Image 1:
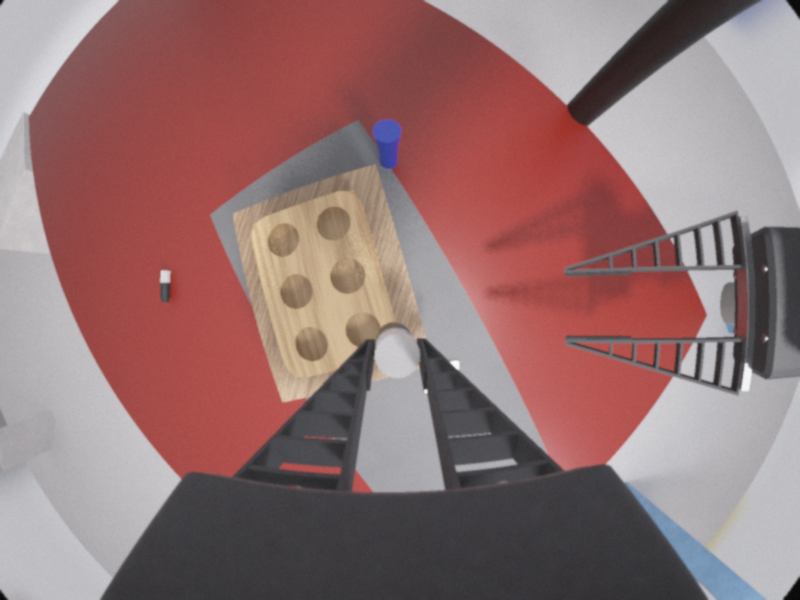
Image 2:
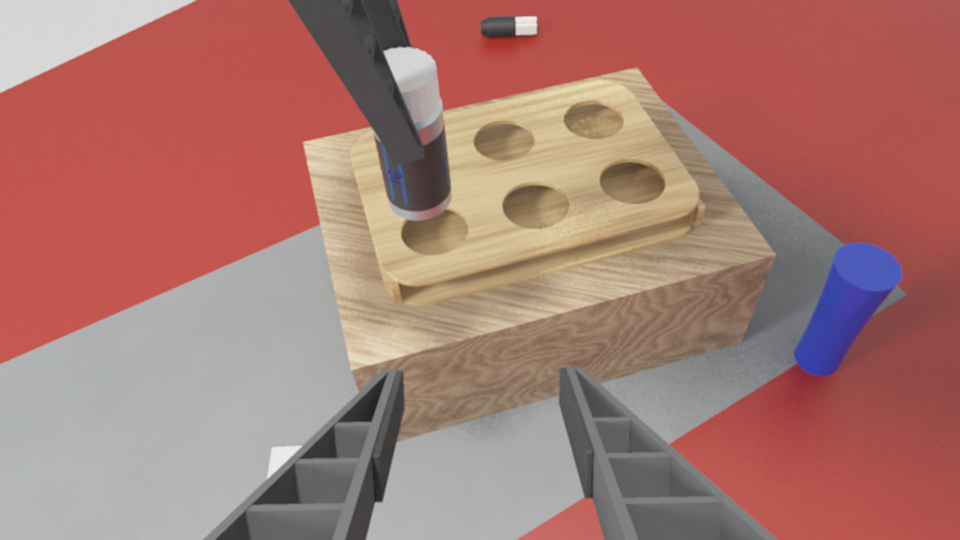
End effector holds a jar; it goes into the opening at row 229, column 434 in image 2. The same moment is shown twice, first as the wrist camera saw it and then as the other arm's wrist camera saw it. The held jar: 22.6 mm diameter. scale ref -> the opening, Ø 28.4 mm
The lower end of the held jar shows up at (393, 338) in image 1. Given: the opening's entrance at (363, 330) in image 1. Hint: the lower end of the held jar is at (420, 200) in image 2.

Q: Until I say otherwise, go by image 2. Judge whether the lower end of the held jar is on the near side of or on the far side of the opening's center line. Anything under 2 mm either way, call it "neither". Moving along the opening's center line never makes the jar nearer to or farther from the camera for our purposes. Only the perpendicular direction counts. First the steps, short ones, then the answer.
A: Leading end at (420, 200), opening at (434, 229)
Gap along the axis ≈ 41.3 mm
Pushed straight in, it lands at (432, 274)
Its miss has a component of 44.1 px to the near side
Scale that way ≈ 1.85 px/mm
Offset = 44.1 / 1.85 = 23.8 mm
=> near side

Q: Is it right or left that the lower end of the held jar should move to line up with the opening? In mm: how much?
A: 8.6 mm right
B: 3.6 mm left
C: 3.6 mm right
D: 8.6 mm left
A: C

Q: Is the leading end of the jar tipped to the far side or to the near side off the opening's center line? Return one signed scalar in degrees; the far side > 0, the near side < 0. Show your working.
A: Leading end at (420, 200)
50 mm back along its center line: (402, 85)
If it were straight, that would be at (402, 81)
The difference has a component of 3.8 px to the near side
At about 2.01 px/mm, that's 3.8 / 2.01 = 1.9 mm
Its tail end leans asin(1.9 / 50) = 2° that way, so its leading end points to the far side
=> +2

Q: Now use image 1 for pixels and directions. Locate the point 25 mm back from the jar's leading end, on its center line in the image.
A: (395, 345)

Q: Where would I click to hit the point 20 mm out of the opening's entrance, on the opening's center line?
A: (360, 333)

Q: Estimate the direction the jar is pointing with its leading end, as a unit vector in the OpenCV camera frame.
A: [-0.04, -0.02, 1.00]

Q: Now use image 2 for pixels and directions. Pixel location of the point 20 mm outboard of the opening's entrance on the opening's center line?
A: (429, 195)

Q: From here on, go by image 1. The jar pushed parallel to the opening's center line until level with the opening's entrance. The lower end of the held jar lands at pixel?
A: (393, 330)
